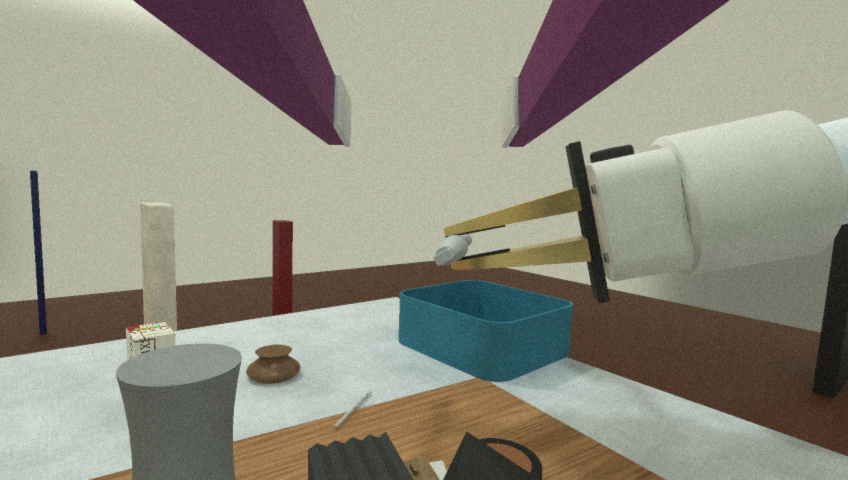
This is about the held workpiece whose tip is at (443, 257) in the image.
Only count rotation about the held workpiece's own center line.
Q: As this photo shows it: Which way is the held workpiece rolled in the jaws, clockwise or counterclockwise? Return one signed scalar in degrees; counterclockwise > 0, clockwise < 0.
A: 18.4
